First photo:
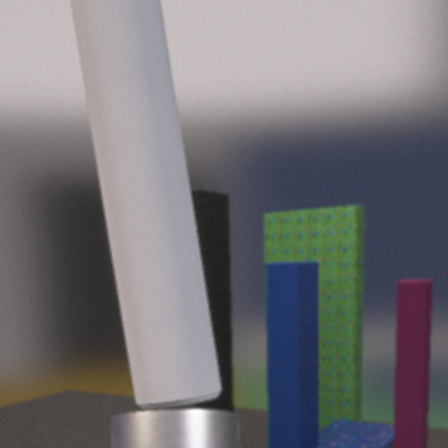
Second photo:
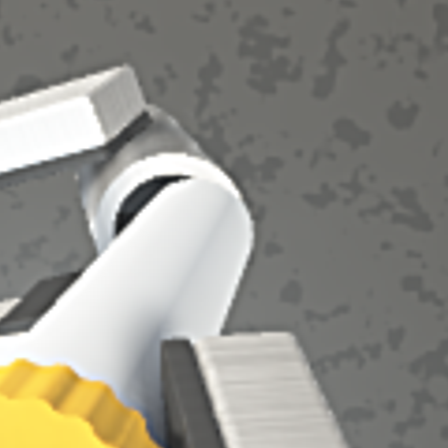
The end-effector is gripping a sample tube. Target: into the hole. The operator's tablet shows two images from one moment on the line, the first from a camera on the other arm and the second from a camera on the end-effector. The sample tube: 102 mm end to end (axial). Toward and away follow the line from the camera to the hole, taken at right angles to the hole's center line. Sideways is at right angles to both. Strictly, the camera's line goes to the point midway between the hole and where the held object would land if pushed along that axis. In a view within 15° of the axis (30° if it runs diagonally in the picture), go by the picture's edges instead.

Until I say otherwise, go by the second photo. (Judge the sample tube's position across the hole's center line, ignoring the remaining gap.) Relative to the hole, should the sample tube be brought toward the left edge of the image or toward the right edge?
It should be brought toward the left edge.

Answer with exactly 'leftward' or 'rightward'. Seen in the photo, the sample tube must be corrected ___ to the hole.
leftward

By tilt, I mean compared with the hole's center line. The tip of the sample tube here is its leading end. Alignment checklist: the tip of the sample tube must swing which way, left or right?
left

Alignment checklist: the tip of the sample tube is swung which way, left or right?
right

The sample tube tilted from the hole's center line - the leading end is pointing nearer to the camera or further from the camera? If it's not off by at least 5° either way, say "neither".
Further
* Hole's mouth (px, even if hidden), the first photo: (175, 417)
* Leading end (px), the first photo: (179, 401)
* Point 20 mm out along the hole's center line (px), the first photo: (172, 297)
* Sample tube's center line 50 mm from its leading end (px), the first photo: (131, 98)
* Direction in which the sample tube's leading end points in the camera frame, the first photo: [0.16, 0.99, 0.06]
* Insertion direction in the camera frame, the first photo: [0.03, 0.99, -0.17]
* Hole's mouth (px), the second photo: (170, 229)
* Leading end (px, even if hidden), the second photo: (198, 231)
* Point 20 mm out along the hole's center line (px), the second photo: (192, 267)
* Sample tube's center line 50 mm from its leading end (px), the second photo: (141, 323)
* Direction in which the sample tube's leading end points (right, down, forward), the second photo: [0.23, -0.12, 0.97]
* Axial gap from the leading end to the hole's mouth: 2.9 mm
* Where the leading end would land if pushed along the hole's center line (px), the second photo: (195, 226)
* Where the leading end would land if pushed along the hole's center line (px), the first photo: (180, 419)
